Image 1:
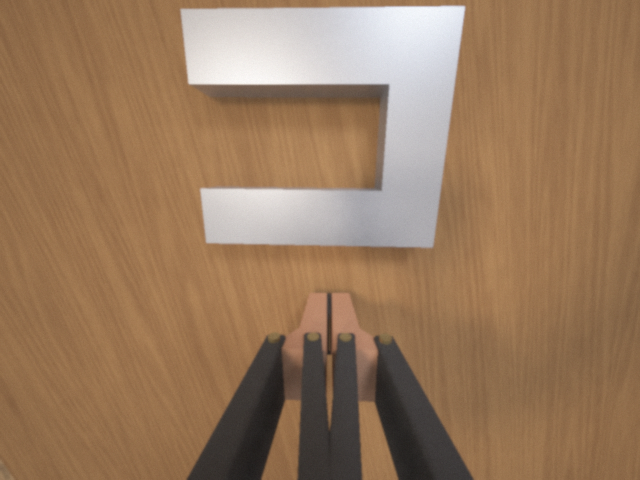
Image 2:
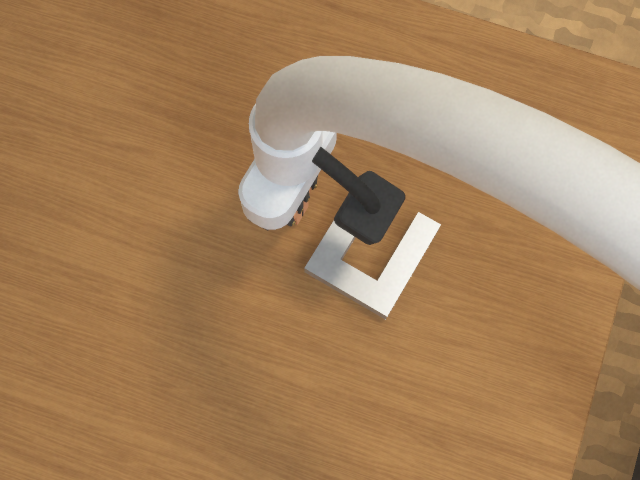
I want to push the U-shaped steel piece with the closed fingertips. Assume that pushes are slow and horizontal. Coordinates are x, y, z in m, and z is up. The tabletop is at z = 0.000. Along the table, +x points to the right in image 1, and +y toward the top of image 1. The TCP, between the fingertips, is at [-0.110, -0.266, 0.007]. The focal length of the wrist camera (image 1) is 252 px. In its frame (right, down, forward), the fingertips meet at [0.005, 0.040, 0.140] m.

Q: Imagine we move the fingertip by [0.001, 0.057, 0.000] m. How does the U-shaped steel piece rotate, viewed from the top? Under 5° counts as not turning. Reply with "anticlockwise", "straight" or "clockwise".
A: straight

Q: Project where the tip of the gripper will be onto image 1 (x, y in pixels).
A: [332, 211]

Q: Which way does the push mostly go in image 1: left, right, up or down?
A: up

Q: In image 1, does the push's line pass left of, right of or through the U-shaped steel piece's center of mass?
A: Through it
